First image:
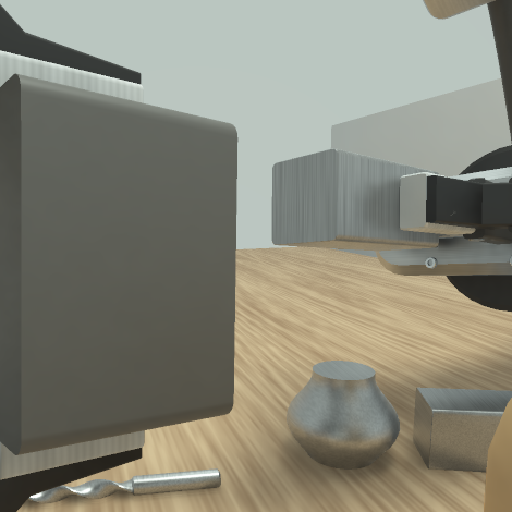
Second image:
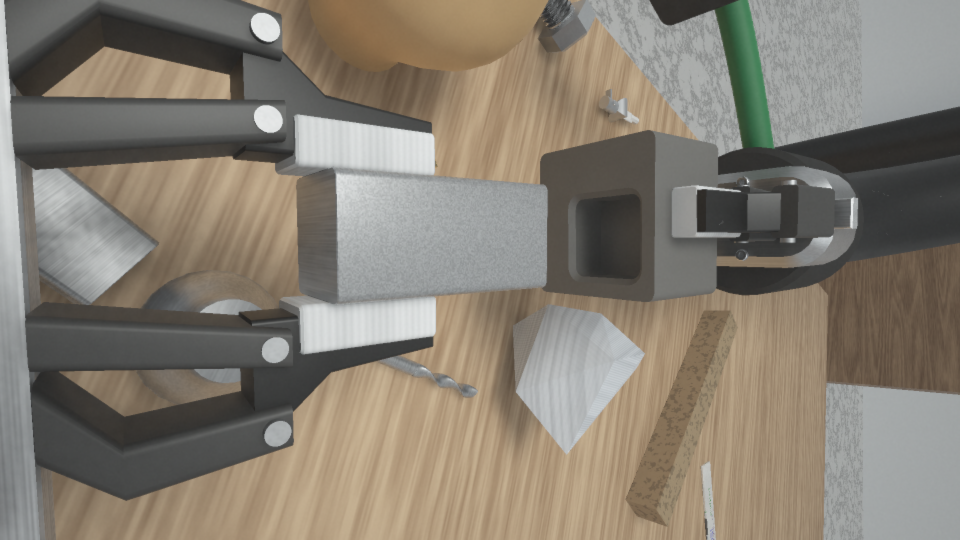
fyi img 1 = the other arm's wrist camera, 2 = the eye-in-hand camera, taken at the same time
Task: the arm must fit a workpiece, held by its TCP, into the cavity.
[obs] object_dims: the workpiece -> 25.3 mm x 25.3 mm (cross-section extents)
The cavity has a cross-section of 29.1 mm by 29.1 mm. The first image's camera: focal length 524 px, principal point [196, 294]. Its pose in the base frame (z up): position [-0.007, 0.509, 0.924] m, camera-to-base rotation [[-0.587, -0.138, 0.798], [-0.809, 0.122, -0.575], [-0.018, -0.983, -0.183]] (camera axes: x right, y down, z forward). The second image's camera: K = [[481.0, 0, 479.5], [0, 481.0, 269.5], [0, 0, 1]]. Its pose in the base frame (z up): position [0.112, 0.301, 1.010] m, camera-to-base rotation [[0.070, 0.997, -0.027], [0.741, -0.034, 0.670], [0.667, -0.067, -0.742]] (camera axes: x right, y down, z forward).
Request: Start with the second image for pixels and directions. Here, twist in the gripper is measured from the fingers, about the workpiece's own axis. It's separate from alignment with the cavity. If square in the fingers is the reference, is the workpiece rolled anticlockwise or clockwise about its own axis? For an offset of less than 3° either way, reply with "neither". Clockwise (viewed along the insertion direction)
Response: neither
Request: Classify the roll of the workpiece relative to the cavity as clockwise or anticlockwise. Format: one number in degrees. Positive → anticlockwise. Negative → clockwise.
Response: -1
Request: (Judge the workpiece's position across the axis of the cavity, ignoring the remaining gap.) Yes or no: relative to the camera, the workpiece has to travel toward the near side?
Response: No
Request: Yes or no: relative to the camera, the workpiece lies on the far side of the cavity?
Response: No
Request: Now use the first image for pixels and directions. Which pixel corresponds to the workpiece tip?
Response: [302, 199]
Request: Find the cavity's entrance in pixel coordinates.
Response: [139, 246]
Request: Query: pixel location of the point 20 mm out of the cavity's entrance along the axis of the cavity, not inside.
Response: [208, 249]
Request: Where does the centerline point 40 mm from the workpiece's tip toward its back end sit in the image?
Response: [383, 210]
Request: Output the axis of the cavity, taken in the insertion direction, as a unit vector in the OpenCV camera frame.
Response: [-0.81, 0.01, -0.59]
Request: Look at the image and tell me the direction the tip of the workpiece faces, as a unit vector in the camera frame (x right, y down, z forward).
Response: [-0.81, 0.01, -0.59]
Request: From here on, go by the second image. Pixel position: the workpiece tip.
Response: [514, 236]
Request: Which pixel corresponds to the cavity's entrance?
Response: [602, 237]
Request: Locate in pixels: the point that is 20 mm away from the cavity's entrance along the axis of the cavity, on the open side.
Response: [562, 237]
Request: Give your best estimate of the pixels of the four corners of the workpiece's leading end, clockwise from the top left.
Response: [485, 191], [548, 183], [547, 288], [485, 280]
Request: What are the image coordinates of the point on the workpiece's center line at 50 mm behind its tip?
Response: [325, 236]
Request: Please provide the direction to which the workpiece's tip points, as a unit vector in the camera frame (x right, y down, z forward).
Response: [0.81, -0.04, 0.59]
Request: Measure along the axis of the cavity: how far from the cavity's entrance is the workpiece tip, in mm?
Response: 54.3 mm
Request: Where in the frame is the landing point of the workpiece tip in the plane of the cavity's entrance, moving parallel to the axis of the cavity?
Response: [640, 236]
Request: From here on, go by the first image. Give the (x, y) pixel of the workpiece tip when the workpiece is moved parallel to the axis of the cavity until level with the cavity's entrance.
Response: [140, 177]
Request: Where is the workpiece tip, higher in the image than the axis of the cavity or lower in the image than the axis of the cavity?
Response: higher
